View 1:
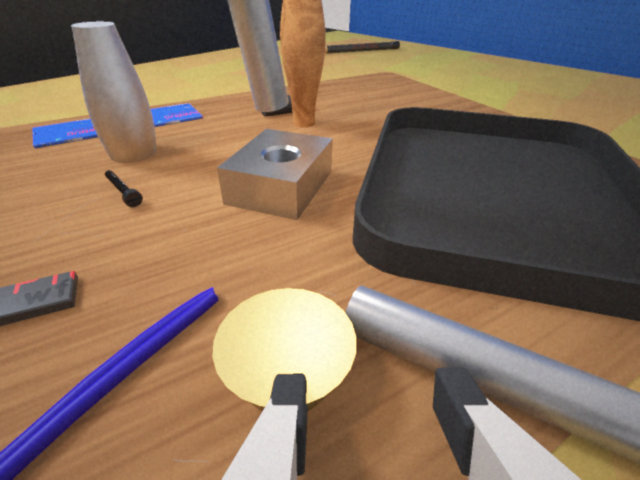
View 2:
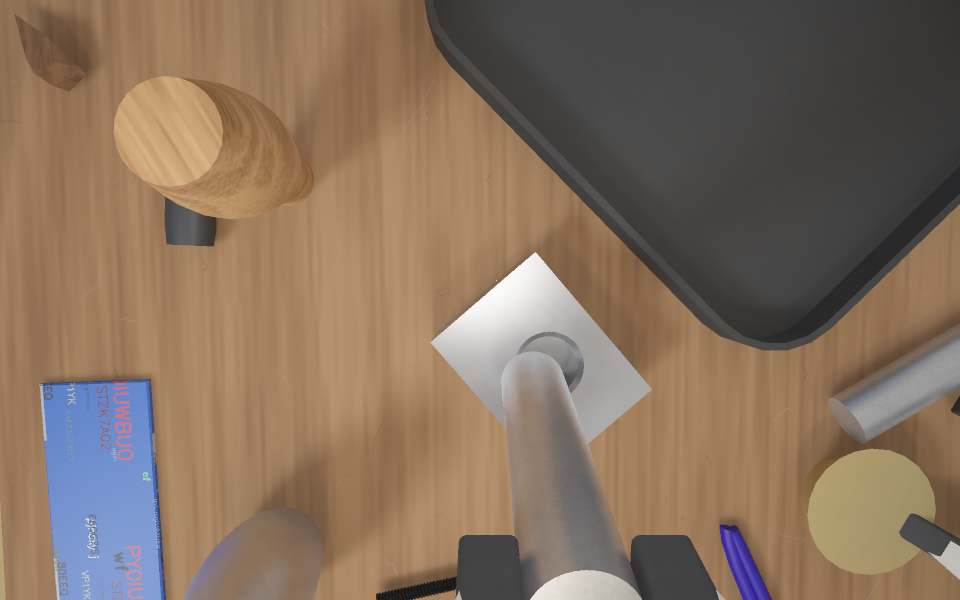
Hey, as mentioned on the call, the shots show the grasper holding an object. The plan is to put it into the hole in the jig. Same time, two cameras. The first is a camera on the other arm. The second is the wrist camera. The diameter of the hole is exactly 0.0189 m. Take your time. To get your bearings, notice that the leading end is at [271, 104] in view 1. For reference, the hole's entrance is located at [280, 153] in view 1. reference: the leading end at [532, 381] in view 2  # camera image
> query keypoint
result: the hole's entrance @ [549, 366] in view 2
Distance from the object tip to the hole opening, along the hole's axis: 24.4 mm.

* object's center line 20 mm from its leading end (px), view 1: [262, 64]
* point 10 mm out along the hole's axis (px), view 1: [279, 136]
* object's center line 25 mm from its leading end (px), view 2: [540, 416]
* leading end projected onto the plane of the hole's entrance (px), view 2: [525, 367]
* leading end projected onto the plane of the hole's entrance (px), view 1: [274, 148]
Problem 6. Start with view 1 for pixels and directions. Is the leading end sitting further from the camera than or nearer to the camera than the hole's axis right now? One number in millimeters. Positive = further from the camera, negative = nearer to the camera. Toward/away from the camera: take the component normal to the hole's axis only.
+7
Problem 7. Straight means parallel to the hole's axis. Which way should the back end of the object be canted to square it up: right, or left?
It should be canted right.
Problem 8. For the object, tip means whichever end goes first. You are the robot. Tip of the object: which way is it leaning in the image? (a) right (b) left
a
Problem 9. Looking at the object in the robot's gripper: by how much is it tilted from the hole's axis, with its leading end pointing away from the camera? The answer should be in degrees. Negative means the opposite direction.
+3
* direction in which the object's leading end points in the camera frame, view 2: [0.00, -0.23, 0.97]
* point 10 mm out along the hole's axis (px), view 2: [553, 371]
